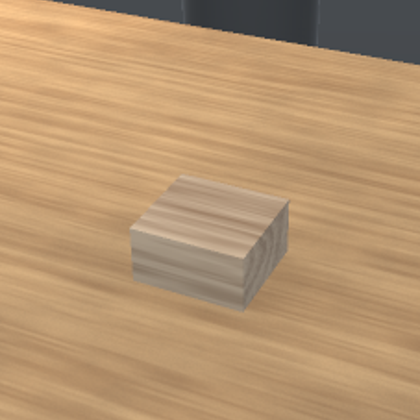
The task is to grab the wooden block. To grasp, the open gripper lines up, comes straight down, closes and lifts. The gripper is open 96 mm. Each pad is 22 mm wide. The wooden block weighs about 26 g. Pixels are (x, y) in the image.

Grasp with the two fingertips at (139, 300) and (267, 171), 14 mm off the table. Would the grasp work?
Yes.
